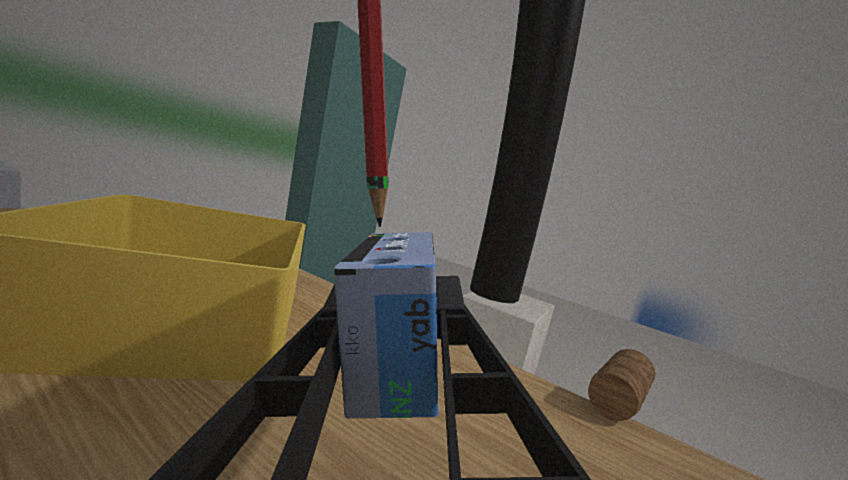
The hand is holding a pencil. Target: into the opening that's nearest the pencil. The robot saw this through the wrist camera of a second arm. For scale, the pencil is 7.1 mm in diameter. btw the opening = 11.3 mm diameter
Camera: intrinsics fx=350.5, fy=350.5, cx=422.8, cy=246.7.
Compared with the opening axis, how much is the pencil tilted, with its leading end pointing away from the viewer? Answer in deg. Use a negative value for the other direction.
0
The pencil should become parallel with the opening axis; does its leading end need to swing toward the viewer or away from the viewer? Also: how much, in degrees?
0°
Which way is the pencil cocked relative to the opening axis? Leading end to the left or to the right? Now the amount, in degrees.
0°
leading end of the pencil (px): (379, 226)
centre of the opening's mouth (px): (381, 259)
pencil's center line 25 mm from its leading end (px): (376, 143)
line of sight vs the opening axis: 78°
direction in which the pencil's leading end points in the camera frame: [0.02, 0.98, 0.18]
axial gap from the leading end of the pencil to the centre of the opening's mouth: 10 mm
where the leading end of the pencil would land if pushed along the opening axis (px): (381, 259)
